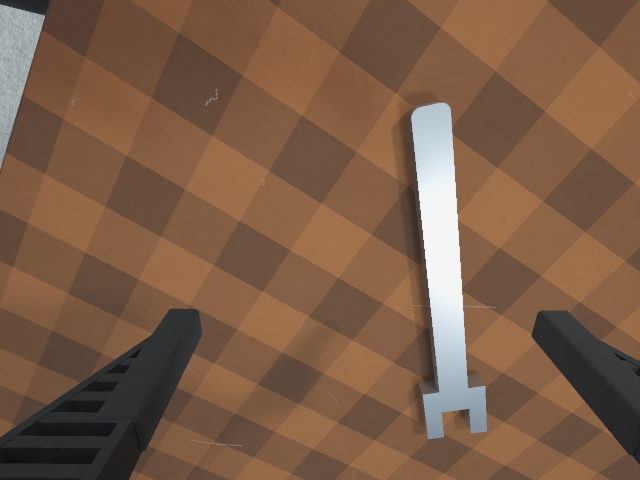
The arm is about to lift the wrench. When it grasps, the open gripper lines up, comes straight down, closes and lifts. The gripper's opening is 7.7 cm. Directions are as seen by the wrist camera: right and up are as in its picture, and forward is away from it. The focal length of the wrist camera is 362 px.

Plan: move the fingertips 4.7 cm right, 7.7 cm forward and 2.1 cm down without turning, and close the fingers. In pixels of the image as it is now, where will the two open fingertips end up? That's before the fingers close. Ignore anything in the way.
[363, 329] and [537, 330]

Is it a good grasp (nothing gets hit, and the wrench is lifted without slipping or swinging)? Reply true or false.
false

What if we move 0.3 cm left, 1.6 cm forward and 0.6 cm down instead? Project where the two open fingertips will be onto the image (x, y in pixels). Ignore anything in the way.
[210, 330] and [488, 332]

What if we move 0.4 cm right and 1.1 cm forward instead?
[232, 312] and [524, 313]

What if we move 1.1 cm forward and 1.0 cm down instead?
[214, 350] and [508, 352]

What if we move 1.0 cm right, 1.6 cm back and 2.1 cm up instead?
[225, 232] and [634, 233]

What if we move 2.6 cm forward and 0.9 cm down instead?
[229, 332] and [483, 333]

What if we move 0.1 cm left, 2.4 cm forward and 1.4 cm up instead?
[225, 257] and [482, 257]

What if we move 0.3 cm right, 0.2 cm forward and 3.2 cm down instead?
[217, 452] and [540, 455]
